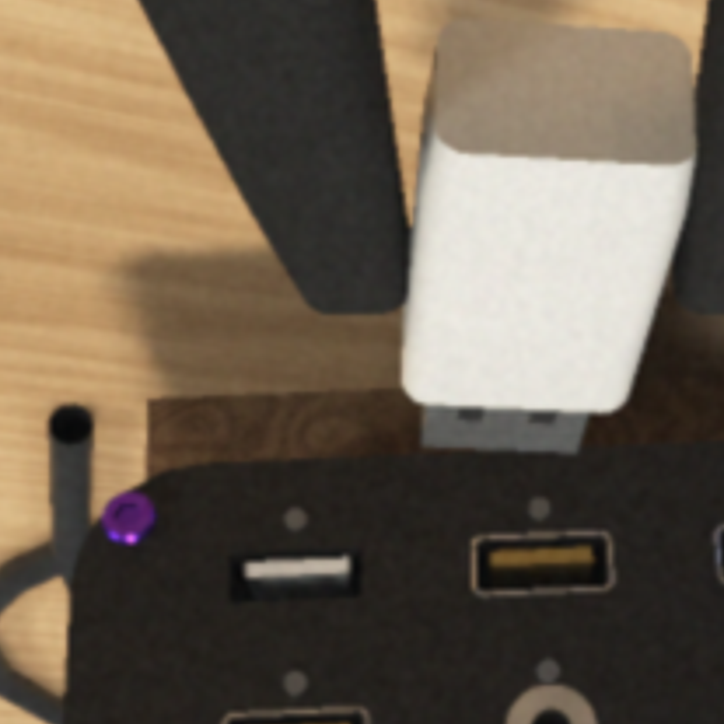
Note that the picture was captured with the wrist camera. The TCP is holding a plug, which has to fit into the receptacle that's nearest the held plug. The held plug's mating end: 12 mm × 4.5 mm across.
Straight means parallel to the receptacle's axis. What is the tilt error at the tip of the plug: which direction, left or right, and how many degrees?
Left, 5°
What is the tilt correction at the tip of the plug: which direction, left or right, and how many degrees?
Right, 5°
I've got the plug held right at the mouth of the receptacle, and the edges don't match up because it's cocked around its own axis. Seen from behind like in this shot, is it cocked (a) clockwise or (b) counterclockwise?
a
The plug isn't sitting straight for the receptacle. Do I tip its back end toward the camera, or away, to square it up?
Toward
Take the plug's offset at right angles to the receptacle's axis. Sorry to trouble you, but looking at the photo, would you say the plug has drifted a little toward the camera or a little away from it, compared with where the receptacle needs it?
toward
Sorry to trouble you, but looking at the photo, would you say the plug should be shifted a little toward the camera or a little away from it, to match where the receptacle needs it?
away
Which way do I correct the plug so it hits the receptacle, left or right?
right
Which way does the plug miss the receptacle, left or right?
left
